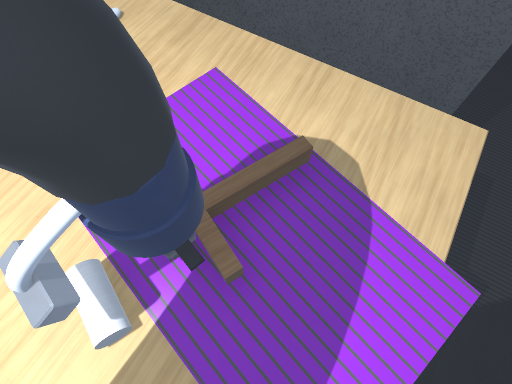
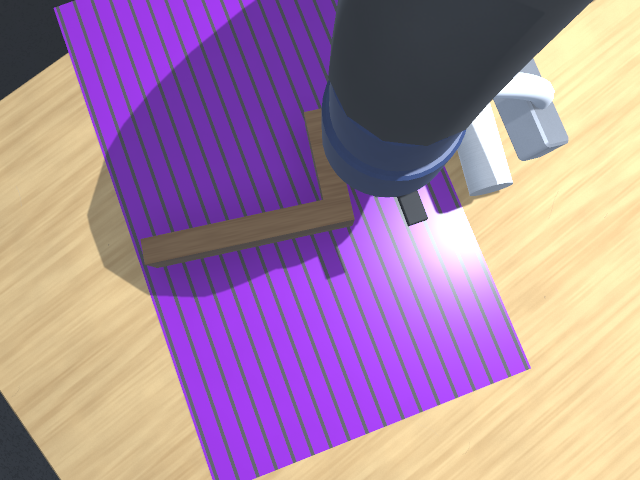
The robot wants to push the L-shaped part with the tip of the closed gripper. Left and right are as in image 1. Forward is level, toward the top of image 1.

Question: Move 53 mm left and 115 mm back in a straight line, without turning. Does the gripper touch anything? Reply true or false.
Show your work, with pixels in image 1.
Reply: Path of the gripper's tip: (179, 246) to (104, 375)
Height above the table: 14 mm to 14 mm
After 70 mm, a finger hits the rod at (124, 313).
Answer: true
